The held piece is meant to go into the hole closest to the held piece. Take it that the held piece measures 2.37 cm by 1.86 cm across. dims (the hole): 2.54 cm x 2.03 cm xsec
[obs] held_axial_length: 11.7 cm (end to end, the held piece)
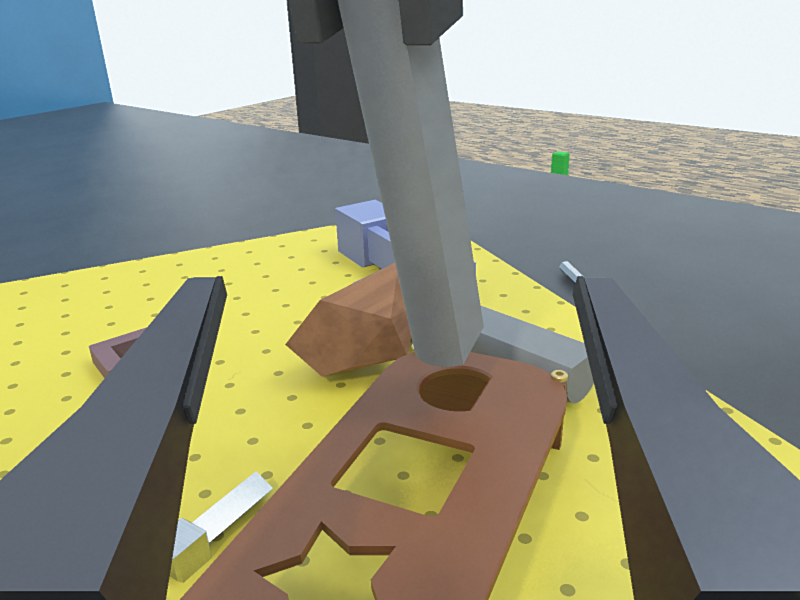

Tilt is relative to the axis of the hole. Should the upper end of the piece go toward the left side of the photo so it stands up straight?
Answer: No

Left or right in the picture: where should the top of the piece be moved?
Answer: Right

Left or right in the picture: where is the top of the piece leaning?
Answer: Left

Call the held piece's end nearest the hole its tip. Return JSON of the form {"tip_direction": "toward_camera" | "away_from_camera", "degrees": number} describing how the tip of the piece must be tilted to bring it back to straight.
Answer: {"tip_direction": "toward_camera", "degrees": 5}

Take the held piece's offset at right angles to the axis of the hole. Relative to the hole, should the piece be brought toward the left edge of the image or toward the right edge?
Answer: It should be brought toward the right edge.

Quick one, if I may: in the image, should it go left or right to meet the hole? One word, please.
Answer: right

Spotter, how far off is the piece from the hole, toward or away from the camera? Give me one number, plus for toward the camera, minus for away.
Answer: +5 mm

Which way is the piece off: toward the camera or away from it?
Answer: Toward the camera, 5 mm.
